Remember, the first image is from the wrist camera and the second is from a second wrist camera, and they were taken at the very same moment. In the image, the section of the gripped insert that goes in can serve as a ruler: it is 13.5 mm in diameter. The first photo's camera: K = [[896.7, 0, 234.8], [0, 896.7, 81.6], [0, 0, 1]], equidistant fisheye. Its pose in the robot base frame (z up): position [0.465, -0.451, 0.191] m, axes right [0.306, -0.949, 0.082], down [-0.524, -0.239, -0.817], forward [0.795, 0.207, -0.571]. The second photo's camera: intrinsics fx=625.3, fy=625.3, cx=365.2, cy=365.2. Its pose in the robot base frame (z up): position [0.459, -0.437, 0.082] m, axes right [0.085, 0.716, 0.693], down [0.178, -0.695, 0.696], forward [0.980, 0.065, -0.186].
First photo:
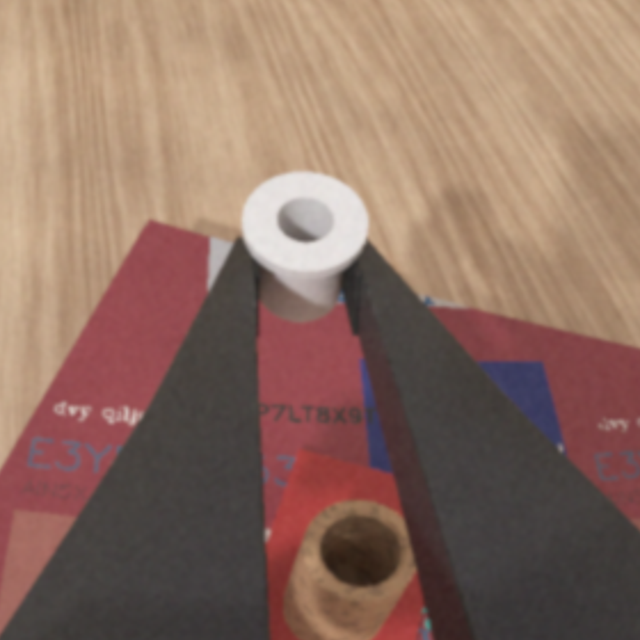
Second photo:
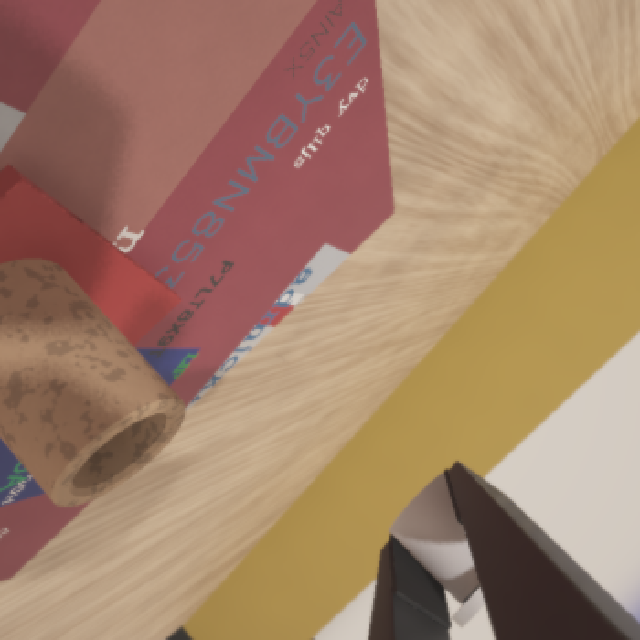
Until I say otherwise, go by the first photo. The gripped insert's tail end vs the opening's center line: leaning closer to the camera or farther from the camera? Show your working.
If it were straight, the gripped insert would be seen about 43° from end-on
It's seen about 34° from end-on
Its tail end leans 43 - 34 = 9° closer to the camera, so its leading end points farther from the camera
Answer: closer
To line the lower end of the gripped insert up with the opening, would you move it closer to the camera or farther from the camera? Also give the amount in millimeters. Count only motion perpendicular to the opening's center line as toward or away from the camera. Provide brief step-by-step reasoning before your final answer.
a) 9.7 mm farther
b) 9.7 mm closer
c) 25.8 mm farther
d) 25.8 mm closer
The first photo: leading end at (298, 286), opening at (361, 548)
The second photo: leading end at (419, 501), opening at (125, 454)
Let g be the gap along the axis, d the offset away from the first photo's camera, and s the offset to the right in the first photo
s ≈ -22.0 mm
In the first photo it looks 34.2 mm out along the axis: 0.47 g + 0.87 d + 0.13 s = 34.2
In the second photo it looks 35.0 mm out along the axis: 0.94 g + 0.31 d + 0.1 s = 35.0
Solving: g = 31.1 mm, d = 25.8 mm
Answer: d
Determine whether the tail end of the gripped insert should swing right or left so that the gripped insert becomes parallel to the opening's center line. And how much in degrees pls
right, 2°
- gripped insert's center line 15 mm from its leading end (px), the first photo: (304, 229)
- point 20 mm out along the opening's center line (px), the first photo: (387, 491)
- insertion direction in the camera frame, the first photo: [-0.08, 0.82, 0.57]
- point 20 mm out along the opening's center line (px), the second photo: (227, 572)
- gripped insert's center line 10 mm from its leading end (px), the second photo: (465, 547)
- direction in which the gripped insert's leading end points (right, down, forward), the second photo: [-0.69, -0.63, 0.34]
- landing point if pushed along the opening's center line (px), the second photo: (291, 368)
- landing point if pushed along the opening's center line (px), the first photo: (276, 396)
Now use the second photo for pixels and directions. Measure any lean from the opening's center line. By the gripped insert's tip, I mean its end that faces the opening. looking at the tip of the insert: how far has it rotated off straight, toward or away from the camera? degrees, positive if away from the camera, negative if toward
+10°
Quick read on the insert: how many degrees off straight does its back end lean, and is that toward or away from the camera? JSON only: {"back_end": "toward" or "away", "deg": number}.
{"back_end": "toward", "deg": 10}
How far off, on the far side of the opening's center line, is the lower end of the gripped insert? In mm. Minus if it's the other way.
+22.3
